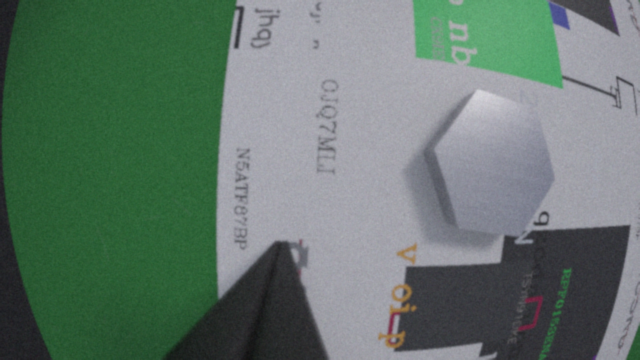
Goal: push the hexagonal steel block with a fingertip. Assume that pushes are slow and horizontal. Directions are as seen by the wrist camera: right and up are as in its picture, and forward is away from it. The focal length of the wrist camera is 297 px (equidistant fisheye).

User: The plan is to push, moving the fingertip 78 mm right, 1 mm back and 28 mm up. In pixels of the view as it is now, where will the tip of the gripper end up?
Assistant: (475, 174)

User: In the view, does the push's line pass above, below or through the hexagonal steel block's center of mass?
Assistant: Through it

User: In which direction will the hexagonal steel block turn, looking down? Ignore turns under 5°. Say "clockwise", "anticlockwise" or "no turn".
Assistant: no turn
